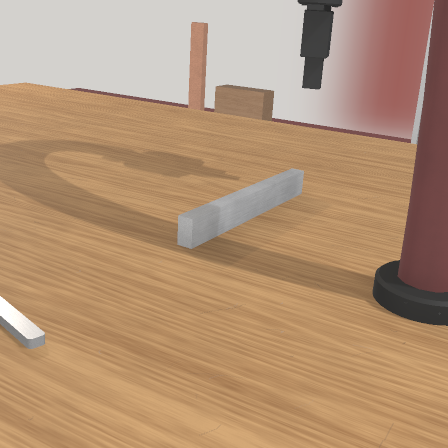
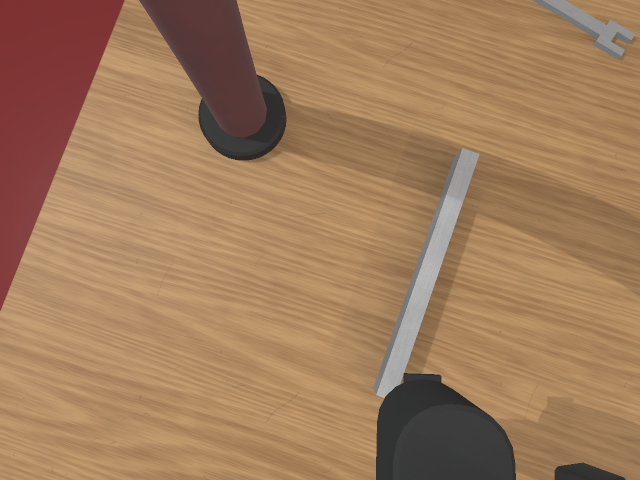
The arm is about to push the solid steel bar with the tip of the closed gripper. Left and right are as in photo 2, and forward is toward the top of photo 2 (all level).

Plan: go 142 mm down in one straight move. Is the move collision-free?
No
